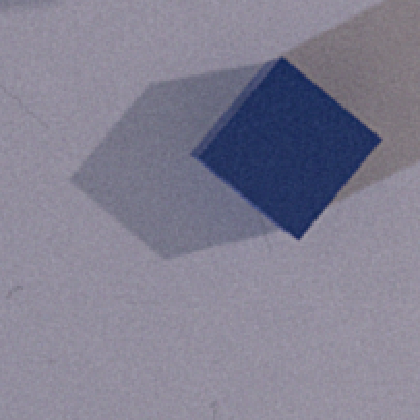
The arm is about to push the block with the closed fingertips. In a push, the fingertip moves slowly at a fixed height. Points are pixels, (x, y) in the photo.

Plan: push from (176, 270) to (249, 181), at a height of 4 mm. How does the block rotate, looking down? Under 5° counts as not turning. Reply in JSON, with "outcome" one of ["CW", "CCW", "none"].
{"outcome": "none"}
